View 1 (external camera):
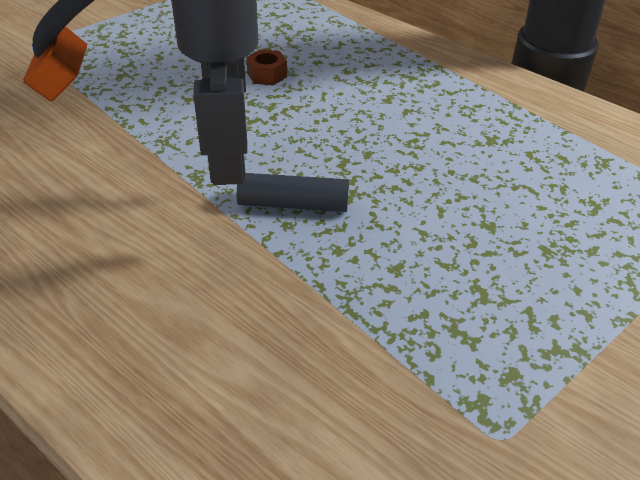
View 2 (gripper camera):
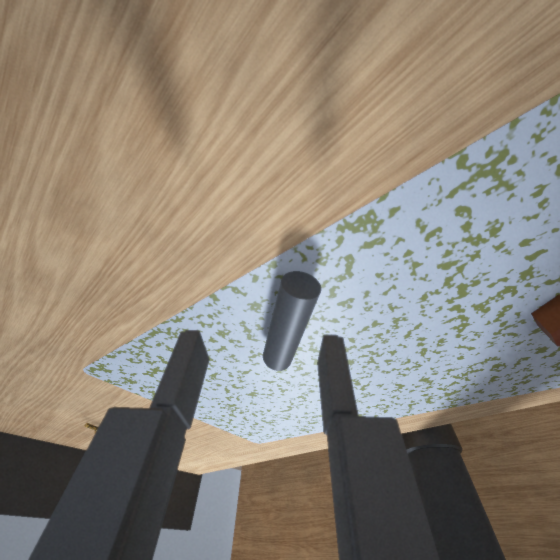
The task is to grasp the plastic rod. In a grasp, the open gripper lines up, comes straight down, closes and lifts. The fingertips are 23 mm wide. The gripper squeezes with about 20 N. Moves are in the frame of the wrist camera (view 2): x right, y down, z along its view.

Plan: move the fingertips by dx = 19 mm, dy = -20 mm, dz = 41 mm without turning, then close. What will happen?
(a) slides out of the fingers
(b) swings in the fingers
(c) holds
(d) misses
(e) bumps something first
a
